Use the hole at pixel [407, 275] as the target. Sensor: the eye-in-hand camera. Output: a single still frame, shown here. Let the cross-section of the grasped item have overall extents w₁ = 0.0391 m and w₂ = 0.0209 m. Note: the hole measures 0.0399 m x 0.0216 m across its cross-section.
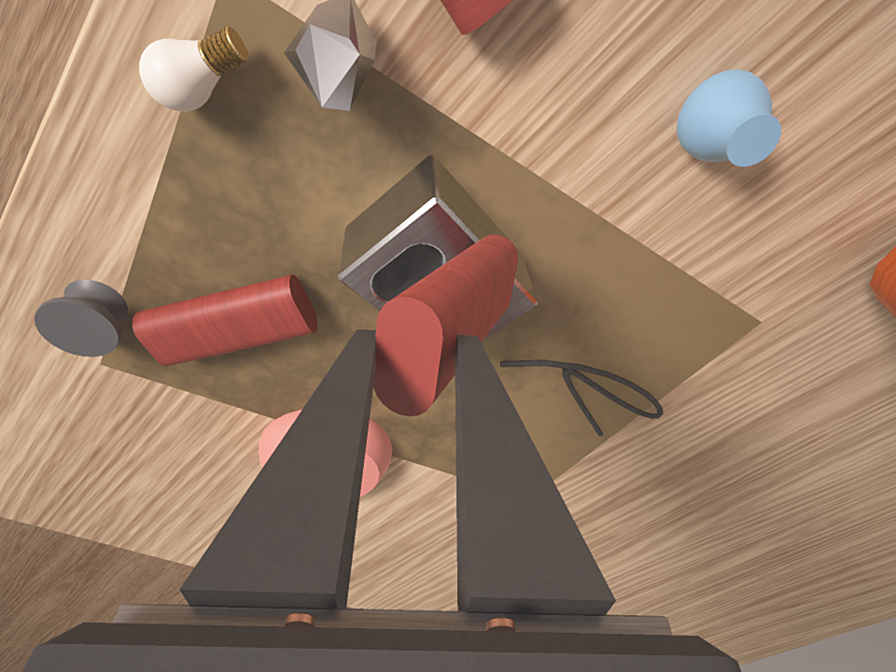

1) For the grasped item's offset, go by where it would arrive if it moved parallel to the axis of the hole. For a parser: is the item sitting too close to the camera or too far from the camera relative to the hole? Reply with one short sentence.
It is too close to the camera.

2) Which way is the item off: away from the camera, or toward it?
toward

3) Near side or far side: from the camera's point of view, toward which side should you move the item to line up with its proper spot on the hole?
Far side

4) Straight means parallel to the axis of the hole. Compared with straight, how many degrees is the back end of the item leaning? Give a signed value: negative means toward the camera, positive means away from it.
-23°

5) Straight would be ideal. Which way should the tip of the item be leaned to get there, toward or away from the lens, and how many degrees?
Toward the lens, 23°

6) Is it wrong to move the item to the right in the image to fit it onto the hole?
Yes

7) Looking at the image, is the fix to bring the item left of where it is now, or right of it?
The fix is to bring it left.

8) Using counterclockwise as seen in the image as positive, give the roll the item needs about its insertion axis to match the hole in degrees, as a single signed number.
-45

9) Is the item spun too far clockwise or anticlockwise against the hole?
anticlockwise

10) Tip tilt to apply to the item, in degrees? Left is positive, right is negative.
+22°

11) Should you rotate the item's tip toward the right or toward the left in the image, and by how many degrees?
Toward the left, 22°

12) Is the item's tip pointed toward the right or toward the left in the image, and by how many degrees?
Toward the right, 22°
